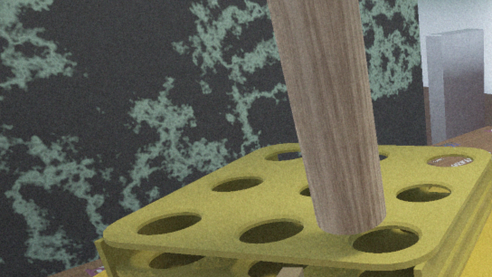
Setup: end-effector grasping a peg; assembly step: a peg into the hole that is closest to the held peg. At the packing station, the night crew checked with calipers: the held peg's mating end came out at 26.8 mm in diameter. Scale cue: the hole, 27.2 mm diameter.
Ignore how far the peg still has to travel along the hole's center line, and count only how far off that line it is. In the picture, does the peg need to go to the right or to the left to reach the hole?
It needs to go to the right.
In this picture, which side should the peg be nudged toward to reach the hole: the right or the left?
It should be nudged toward the right.
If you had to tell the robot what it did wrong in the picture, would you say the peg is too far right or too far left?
I'd say it's too far left.
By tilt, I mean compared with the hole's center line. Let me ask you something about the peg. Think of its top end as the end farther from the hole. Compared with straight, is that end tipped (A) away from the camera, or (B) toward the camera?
B
